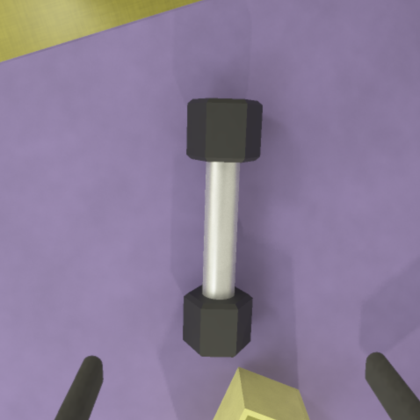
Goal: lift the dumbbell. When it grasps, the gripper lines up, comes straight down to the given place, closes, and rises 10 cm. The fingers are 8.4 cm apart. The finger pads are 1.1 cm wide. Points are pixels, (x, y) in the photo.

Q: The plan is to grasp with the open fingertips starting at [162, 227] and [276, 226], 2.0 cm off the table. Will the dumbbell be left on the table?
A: No.
